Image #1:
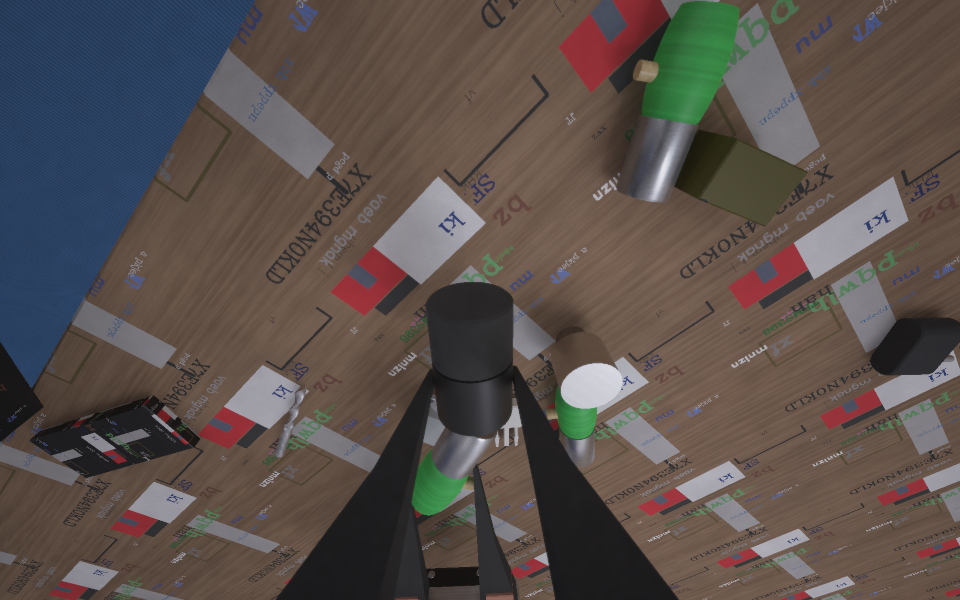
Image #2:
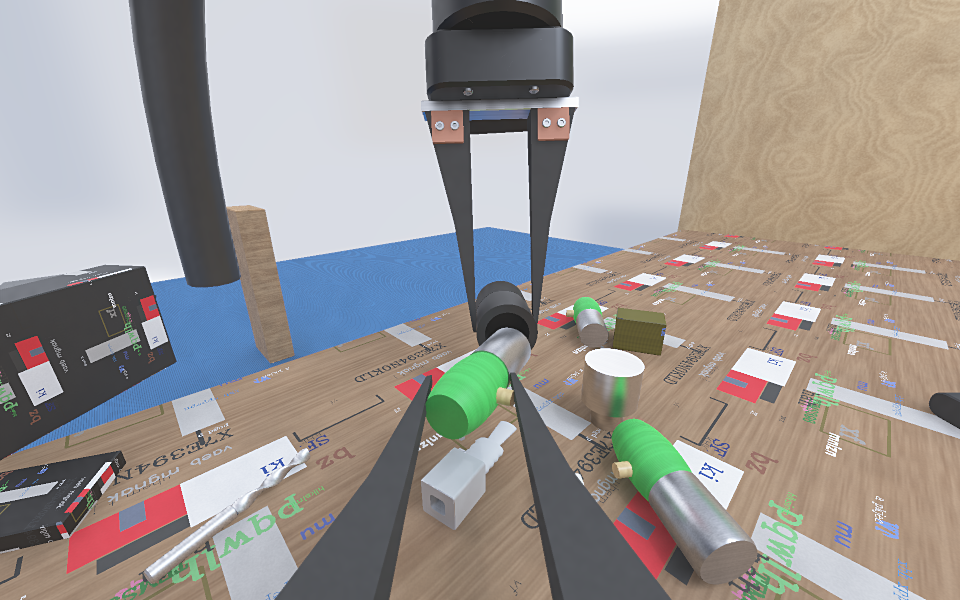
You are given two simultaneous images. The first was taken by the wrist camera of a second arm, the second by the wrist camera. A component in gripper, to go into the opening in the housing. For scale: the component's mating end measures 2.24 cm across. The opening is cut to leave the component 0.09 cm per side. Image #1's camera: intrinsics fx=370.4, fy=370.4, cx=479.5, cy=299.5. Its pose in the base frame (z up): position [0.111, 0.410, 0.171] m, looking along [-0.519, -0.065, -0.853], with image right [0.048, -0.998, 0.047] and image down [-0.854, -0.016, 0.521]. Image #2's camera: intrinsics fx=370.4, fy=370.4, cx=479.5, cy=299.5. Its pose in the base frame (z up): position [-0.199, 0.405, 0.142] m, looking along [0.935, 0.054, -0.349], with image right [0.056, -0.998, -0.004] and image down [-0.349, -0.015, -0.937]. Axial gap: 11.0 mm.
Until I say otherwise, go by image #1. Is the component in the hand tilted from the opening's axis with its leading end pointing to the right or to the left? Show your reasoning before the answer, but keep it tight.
Leading end at [477, 419]
50 mm back along its center line: [437, 481]
If it were straight, that would be at [481, 488]
The difference has a component of 43.4 px to the left
At about 1.89 px/mm, that's 43.4 / 1.89 = 23.0 mm
Its tail end leans asin(23.0 / 50) = 27° that way, so its leading end points to the right
=> Right

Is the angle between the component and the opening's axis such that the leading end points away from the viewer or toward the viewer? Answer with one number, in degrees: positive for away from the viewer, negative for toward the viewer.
-2

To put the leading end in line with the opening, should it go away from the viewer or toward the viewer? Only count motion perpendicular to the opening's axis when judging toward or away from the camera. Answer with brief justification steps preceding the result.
Image #1: leading end at [477, 419], opening at [474, 406]
Image #2: leading end at [511, 347], opening at [507, 333]
Let g be the gap along the axis, d the offset away from image #1's camera, and s the offset to the right in image #1
s ≈ 1.1 mm
In image #1 it looks 5.8 mm out along the axis: 0.72 g - 0.69 d = 5.8
In image #2 it looks 7.2 mm out along the axis: 0.38 g + 0.9 d + 0.21 s = 7.2
Solving: g = 11.0 mm, d = 3.1 mm
=> Toward

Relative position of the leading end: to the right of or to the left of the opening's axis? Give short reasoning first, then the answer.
Leading end at [477, 419], opening at [474, 406]
Gap along the axis ≈ 11.0 mm
Pushed straight in, it lands at [477, 402]
Its miss has a component of 2.4 px to the right
Scale that way ≈ 2.21 px/mm
Offset = 2.4 / 2.21 = 1.1 mm
=> Right
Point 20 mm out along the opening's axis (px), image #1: [476, 438]
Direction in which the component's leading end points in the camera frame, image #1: [0.43, -0.79, -0.43]
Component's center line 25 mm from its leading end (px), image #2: [490, 368]
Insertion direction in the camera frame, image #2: [-0.02, -0.28, 0.96]
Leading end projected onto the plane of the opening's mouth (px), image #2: [509, 338]

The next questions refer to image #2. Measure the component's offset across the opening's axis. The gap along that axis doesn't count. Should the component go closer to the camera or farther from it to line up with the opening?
Closer

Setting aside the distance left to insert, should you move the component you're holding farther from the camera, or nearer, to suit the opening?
Nearer
